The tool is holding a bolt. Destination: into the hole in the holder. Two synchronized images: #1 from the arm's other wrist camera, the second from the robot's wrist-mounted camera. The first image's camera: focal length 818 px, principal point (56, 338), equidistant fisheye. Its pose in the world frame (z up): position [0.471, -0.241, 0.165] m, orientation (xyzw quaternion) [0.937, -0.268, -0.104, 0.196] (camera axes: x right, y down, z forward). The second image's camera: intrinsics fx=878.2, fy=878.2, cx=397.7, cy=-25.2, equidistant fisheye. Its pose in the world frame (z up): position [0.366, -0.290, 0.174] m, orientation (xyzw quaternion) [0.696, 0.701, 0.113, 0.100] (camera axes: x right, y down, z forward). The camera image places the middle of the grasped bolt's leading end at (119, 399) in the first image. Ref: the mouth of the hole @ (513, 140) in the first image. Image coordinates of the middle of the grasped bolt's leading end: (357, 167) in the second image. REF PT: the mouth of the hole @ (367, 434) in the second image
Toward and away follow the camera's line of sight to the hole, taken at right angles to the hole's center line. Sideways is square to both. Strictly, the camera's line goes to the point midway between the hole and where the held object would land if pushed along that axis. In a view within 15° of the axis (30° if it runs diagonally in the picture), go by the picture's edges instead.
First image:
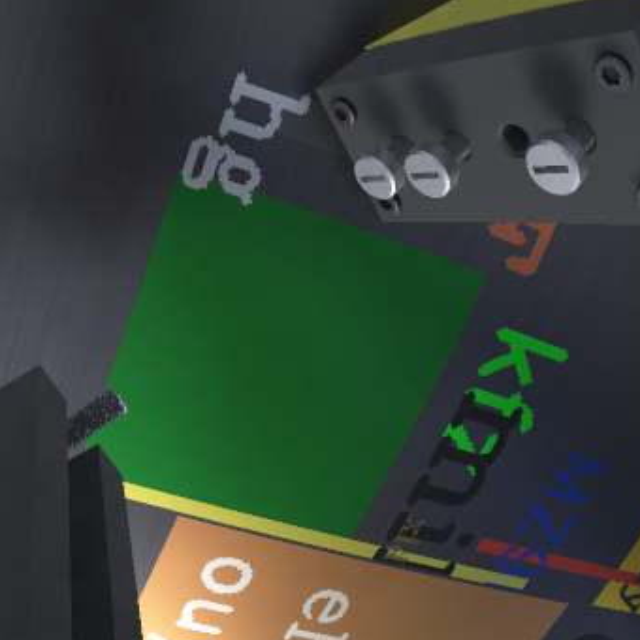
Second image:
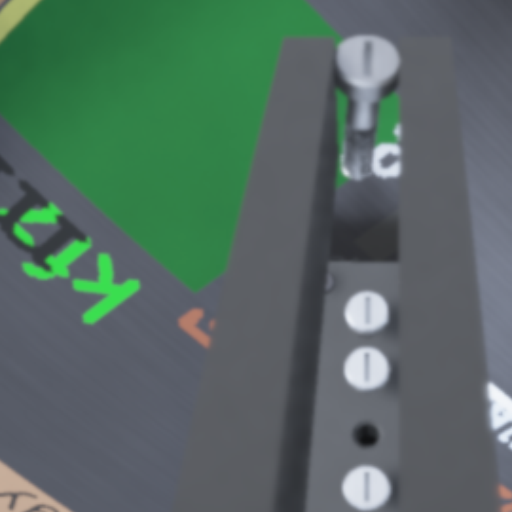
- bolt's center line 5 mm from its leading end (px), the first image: (93, 417)
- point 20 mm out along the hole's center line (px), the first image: (453, 204)
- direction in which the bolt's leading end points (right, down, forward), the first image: [0.83, -0.54, 0.14]
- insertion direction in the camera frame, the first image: [0.75, -0.62, 0.23]
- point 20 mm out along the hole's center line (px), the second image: (366, 417)
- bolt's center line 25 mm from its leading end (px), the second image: (367, 63)
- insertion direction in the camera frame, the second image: [-0.02, 0.64, 0.76]
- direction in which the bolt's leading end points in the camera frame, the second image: [-0.09, 0.73, 0.68]
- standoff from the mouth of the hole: 7.25 cm
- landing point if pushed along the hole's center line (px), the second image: (364, 309)
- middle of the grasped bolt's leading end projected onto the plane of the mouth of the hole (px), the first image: (392, 155)

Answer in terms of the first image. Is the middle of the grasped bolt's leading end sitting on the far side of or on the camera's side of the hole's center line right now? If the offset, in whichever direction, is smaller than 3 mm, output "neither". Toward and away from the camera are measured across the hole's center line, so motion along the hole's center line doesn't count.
far side

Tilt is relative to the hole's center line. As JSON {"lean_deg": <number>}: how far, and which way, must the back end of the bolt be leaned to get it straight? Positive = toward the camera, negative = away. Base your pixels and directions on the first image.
{"lean_deg": 4.3}

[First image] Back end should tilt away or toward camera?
toward

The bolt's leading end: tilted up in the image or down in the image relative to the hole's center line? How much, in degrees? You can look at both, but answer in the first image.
down, 7.2°

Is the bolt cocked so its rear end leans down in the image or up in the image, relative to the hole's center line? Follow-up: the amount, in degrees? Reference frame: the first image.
up, 7.2°
